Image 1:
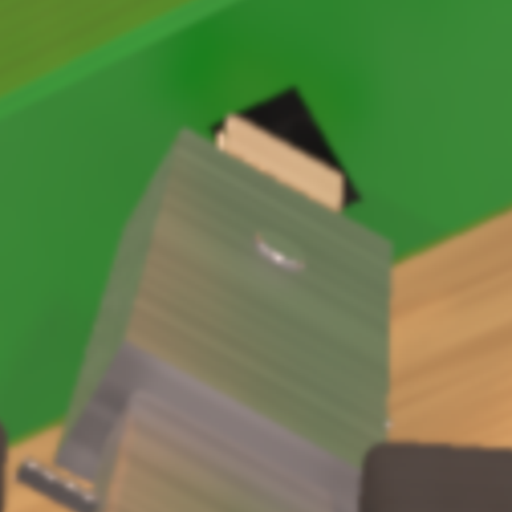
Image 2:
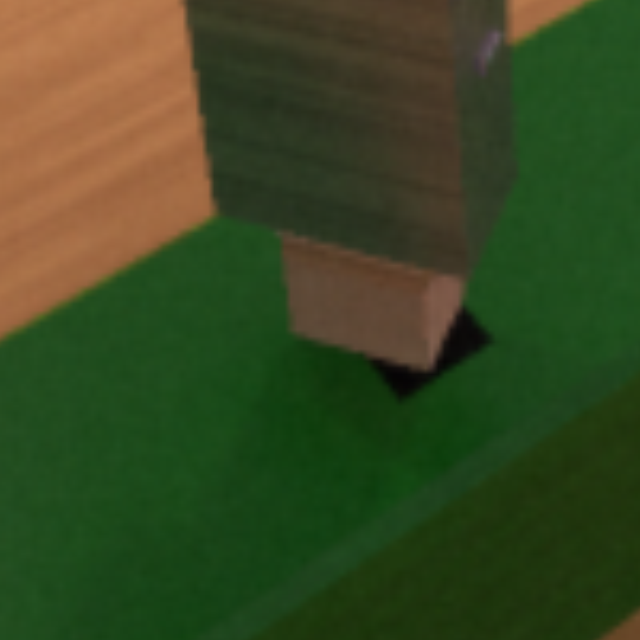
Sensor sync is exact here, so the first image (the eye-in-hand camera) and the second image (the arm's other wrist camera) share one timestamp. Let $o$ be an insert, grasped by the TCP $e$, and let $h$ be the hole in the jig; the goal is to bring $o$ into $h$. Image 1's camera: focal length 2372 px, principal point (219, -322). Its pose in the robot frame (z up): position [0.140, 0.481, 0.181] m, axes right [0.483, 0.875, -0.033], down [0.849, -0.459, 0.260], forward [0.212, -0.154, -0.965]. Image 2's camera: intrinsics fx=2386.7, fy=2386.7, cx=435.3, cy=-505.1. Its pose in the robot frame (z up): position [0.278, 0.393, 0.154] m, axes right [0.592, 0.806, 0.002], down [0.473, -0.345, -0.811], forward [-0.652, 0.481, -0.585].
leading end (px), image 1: (267, 177)
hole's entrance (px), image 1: (285, 163)
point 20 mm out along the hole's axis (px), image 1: (283, 311)
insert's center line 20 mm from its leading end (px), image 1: (247, 297)
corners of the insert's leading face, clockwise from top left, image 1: (233, 116), (338, 174), (300, 238), (196, 180)
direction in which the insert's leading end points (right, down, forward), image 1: [0.08, -0.16, 0.98]
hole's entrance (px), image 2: (398, 312)
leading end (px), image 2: (379, 317)
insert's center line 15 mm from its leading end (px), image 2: (360, 136)
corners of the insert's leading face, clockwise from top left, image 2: (332, 266), (460, 301), (427, 371), (297, 334)
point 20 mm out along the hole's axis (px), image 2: (396, 92)
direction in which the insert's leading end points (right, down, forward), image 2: [0.06, 0.86, 0.51]
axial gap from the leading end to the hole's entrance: 1 mm
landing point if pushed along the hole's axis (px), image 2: (379, 325)
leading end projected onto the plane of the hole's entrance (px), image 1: (267, 172)
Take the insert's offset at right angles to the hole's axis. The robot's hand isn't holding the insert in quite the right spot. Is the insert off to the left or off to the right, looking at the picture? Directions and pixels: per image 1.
It's off to the left.
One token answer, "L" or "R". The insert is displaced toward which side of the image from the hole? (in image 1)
L
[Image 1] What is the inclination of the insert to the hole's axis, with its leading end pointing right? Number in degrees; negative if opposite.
3
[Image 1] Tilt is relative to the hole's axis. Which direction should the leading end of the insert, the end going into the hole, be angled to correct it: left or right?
left
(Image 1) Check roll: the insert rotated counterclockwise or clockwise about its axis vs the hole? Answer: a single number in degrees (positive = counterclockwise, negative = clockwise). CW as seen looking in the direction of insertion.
33
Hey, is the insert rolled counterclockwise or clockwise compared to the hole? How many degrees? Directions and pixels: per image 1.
33° counterclockwise
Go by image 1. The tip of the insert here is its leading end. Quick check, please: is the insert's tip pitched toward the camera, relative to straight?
No
